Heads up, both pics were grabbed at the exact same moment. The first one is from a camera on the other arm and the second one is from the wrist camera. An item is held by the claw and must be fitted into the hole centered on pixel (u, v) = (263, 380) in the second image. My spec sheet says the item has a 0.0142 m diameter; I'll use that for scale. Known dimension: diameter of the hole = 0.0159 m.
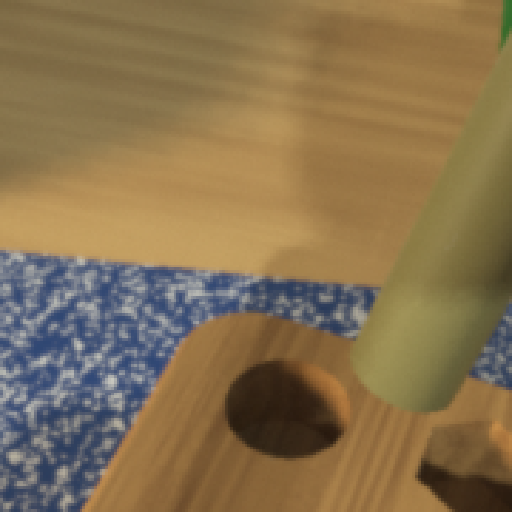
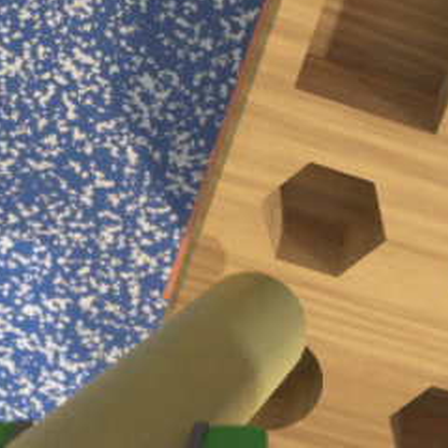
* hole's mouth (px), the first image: (288, 407)
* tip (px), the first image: (403, 372)
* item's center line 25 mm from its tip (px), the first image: (491, 211)
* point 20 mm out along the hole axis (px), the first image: (301, 298)
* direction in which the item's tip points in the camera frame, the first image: [-0.41, 0.74, 0.53]
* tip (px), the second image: (250, 328)
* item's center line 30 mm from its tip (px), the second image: (150, 425)
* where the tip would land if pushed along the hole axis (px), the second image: (261, 292)
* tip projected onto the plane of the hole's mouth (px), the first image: (394, 413)
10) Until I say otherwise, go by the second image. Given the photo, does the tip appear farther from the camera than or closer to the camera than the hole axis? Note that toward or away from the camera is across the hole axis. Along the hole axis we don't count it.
closer
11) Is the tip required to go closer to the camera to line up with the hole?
no
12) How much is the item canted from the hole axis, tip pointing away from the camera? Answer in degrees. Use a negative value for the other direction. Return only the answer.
+13
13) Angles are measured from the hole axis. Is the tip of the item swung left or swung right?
It's swung right.
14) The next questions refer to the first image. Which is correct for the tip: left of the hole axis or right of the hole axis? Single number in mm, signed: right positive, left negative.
+13.4
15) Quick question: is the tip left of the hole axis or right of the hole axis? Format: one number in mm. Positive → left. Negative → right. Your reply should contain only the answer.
-13.4
